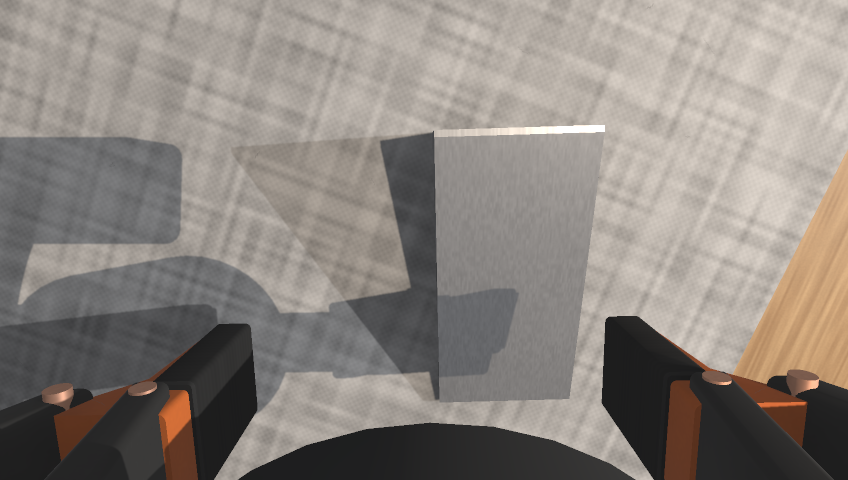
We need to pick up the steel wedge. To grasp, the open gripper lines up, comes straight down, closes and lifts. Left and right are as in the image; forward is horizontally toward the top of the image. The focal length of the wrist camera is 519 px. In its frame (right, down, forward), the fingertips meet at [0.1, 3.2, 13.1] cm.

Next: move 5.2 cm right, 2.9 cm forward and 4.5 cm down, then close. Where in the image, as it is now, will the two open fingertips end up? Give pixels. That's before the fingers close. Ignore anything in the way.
[451, 226] and [720, 220]

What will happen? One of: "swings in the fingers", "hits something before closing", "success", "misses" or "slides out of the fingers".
hits something before closing

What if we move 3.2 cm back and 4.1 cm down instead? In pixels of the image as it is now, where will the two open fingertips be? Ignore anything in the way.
[299, 403] and [556, 398]

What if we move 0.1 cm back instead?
[256, 371] and [603, 364]

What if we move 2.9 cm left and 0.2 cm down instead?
[145, 365] and [488, 358]

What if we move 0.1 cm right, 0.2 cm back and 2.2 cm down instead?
[281, 341] and [579, 336]

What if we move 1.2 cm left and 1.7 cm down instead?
[232, 342] and [540, 336]

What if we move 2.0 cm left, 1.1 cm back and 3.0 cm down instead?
[225, 362] and [505, 357]
